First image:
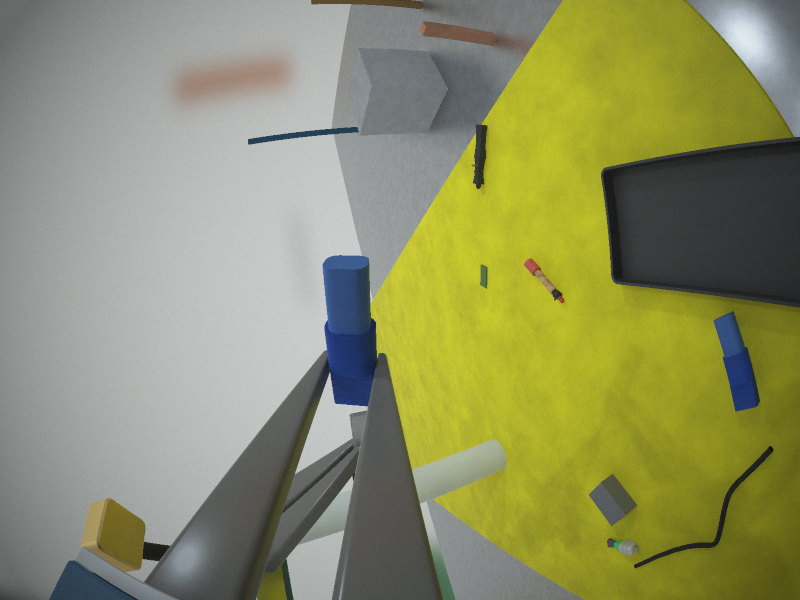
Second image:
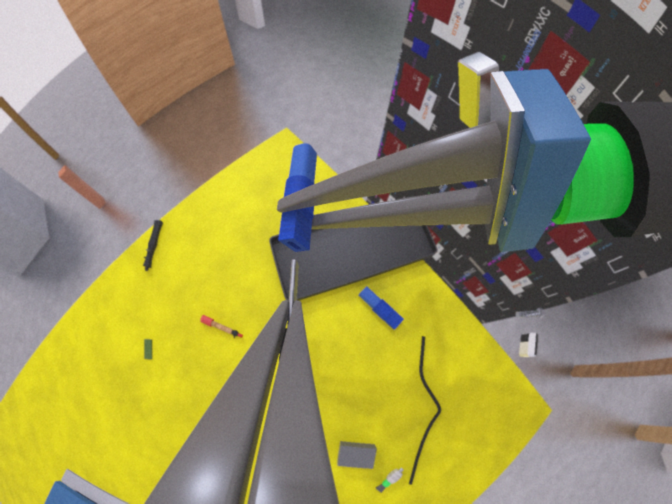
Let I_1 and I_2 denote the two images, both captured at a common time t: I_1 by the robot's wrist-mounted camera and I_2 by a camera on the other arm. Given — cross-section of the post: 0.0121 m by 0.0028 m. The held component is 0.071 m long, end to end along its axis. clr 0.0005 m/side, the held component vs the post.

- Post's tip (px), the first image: (361, 413)
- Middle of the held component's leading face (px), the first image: (356, 398)
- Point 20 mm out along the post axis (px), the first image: (358, 384)
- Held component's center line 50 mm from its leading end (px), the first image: (349, 310)
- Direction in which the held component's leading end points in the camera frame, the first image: [-0.01, 0.88, 0.48]
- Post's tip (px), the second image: (295, 263)
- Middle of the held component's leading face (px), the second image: (294, 245)
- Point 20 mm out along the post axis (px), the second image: (298, 231)
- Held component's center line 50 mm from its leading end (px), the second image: (302, 175)
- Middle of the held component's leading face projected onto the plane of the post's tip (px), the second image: (293, 262)
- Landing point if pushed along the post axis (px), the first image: (357, 412)
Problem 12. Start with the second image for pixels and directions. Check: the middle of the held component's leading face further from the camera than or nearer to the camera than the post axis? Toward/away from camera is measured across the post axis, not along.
Nearer
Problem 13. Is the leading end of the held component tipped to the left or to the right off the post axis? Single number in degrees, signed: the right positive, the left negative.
-1
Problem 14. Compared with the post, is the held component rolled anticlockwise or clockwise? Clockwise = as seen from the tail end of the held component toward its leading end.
Clockwise
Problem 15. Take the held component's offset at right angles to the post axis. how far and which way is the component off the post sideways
1 mm left
